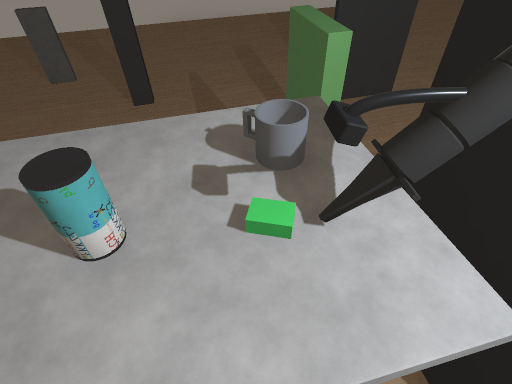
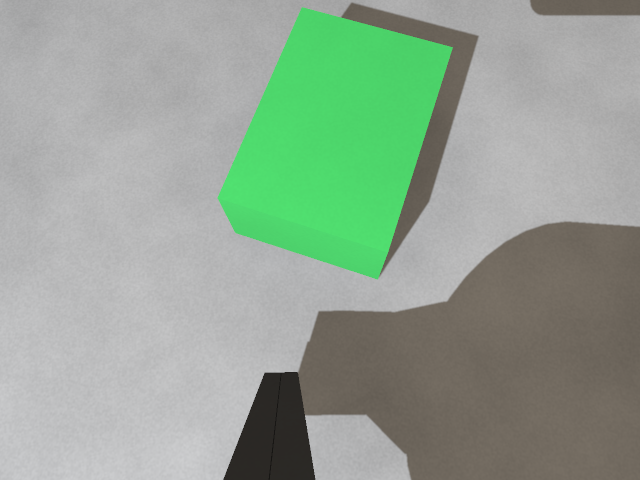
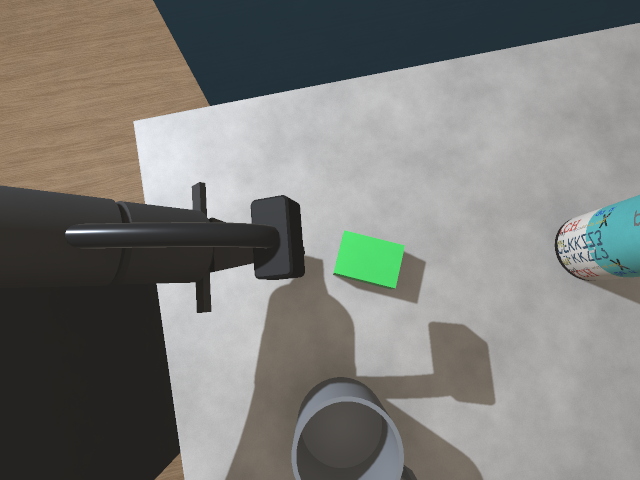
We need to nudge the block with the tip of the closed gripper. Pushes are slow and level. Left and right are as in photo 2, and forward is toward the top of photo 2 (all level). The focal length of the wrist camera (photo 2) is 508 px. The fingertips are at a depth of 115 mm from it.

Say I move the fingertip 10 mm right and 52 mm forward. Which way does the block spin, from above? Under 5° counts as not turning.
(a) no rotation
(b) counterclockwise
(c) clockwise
a

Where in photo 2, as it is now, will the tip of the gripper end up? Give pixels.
[325, 181]
